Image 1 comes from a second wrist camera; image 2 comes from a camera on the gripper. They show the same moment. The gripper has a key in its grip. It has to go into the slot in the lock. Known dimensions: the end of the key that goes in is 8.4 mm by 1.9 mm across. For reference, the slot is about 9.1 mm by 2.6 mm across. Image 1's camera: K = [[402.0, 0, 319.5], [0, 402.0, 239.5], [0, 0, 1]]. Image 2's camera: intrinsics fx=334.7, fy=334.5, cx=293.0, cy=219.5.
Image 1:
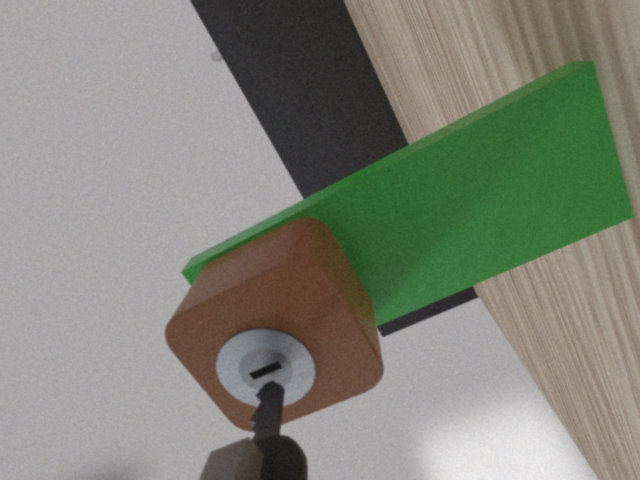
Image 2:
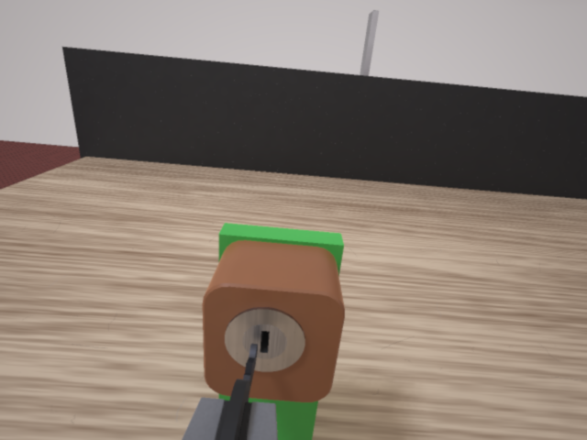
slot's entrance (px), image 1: (265,370)
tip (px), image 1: (270,384)
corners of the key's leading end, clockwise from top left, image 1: (264,383), (272,380), (276,384), (268,388)
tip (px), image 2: (254,346)
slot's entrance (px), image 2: (264,342)
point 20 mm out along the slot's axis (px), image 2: (257,396)
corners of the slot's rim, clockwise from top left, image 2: (261,330), (269,331), (267,353), (260,352)
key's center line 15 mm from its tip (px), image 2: (245,386)
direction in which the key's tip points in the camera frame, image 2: [0.06, -0.39, 0.92]
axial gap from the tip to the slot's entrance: 2.3 mm
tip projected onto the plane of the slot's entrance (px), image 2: (255,341)
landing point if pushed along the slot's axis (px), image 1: (271,378)
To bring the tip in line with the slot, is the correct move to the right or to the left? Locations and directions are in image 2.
right
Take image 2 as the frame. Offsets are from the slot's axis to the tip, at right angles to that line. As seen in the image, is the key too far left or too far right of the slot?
Too far left
